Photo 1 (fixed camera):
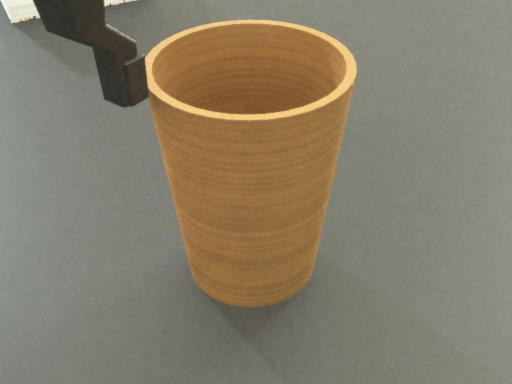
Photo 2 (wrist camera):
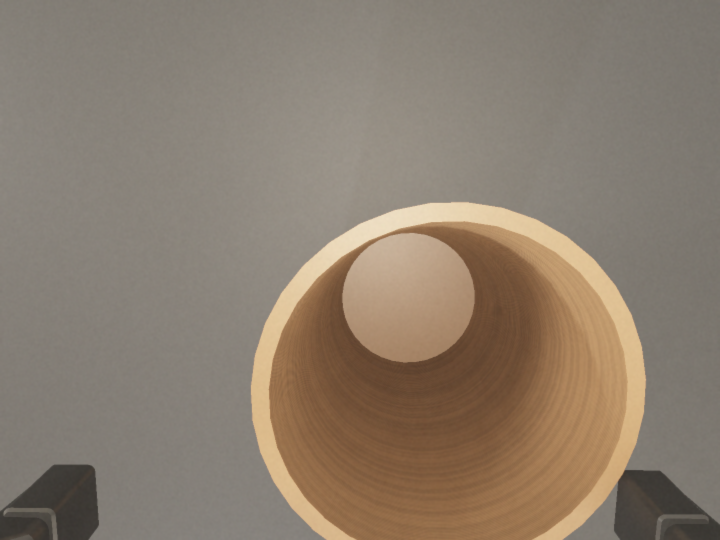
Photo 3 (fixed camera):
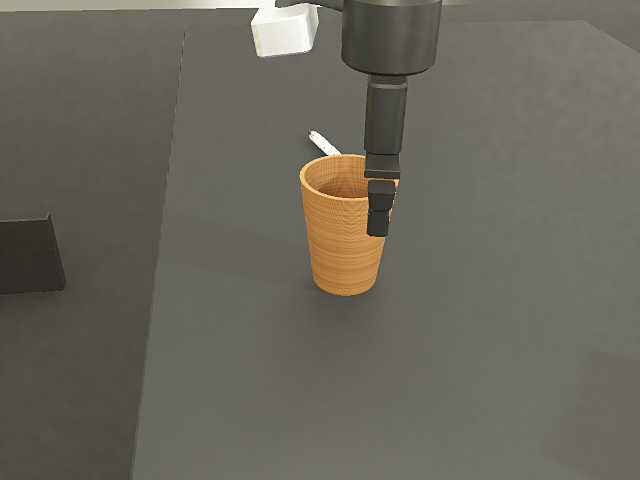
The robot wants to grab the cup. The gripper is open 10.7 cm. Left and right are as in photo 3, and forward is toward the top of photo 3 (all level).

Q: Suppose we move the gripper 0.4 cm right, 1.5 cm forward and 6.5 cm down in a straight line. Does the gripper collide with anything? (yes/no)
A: yes
